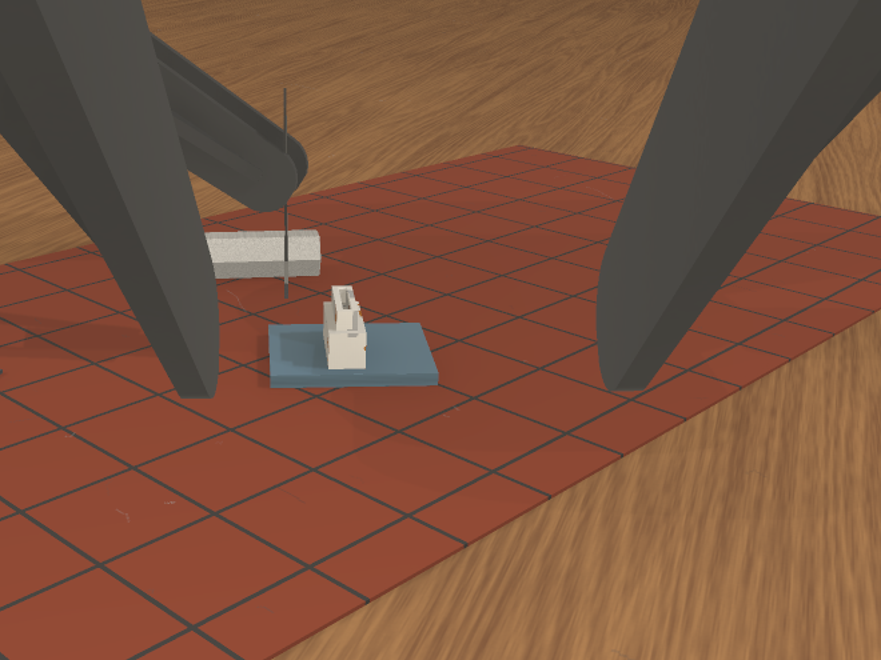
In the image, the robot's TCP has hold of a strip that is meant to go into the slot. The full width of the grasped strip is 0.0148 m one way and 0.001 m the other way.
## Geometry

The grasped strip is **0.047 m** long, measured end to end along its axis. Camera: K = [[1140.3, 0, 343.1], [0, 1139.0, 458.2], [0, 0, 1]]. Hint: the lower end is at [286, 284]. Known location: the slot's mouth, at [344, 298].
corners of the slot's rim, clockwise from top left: [338, 287], [345, 287], [350, 308], [343, 308]
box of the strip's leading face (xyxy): [284, 271, 288, 298]
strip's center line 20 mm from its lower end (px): [285, 209]
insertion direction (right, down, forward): [-0.01, 0.89, 0.46]
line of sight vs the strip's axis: 64 degrees
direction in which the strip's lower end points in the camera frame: [-0.02, 0.82, 0.57]
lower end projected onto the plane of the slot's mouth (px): [286, 291]
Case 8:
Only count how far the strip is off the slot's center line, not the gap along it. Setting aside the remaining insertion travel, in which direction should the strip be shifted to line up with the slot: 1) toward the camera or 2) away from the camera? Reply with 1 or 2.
1
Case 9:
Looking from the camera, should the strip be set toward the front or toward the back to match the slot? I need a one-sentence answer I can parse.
It should be set toward the front.
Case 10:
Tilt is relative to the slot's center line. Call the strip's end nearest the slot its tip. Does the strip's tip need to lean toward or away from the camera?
It needs to lean toward the camera.
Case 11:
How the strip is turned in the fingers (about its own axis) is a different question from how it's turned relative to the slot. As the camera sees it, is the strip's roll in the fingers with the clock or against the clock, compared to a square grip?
against the clock
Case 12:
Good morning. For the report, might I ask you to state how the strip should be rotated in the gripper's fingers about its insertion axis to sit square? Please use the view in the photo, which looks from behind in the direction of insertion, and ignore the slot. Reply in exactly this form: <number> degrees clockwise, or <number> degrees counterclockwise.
8 degrees clockwise
